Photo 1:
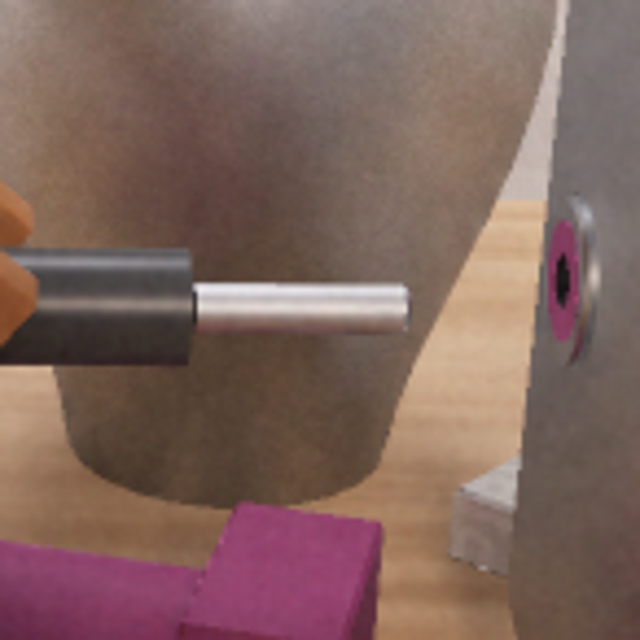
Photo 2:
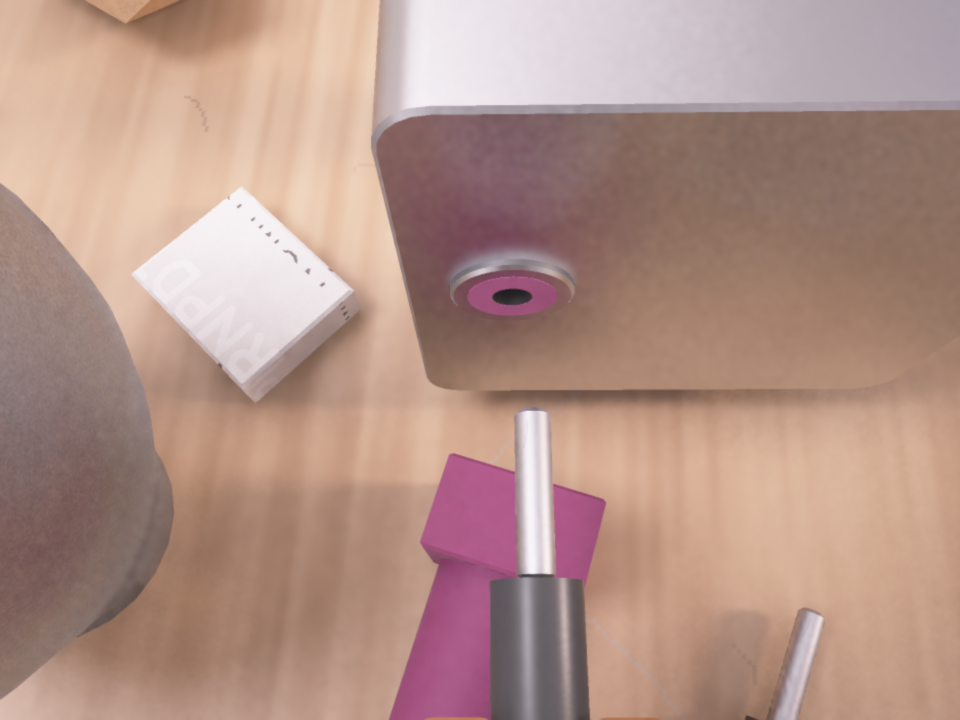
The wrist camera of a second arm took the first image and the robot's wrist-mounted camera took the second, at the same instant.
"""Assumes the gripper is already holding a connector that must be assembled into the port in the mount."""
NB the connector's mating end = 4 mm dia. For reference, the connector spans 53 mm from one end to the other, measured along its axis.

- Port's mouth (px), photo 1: [562, 281]
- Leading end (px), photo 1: [409, 310]
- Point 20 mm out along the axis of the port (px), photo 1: [320, 278]
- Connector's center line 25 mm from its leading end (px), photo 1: [99, 307]
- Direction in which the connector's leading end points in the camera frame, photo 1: [0.99, 0.01, 0.10]
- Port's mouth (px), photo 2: [512, 297]
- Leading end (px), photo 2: [532, 410]
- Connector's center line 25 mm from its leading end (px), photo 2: [538, 655]
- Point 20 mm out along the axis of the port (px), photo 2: [515, 471]
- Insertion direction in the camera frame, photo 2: [0.00, -0.94, 0.35]
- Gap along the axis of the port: 12.9 mm
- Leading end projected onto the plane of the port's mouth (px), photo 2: [529, 303]
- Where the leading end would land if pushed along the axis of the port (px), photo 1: [566, 311]

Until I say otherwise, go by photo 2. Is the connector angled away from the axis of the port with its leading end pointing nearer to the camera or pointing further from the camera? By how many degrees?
0°

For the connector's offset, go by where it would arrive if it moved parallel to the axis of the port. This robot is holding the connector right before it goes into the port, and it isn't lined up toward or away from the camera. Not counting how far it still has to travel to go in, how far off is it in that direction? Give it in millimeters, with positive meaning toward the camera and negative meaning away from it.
-1.9 mm

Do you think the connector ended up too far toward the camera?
No
